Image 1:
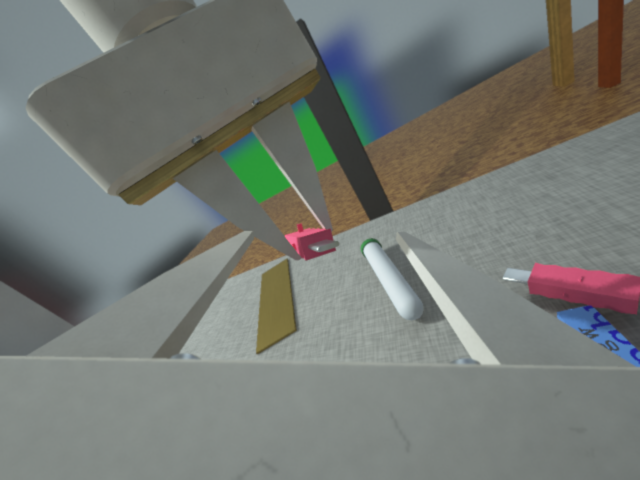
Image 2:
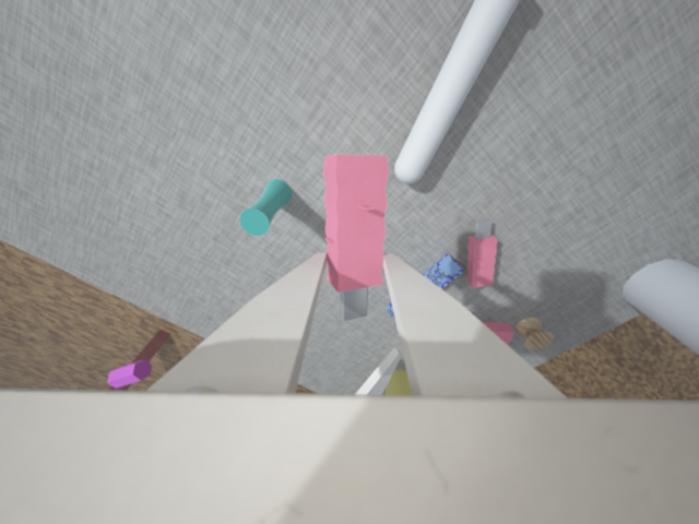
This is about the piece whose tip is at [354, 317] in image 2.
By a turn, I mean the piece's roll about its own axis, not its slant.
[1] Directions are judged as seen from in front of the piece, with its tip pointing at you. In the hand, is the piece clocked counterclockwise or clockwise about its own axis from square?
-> Clockwise

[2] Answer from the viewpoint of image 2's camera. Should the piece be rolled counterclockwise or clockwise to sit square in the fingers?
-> Clockwise

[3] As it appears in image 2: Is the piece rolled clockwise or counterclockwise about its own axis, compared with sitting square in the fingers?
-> Counterclockwise

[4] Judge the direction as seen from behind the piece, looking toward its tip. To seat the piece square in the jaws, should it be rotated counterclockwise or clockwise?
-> Clockwise
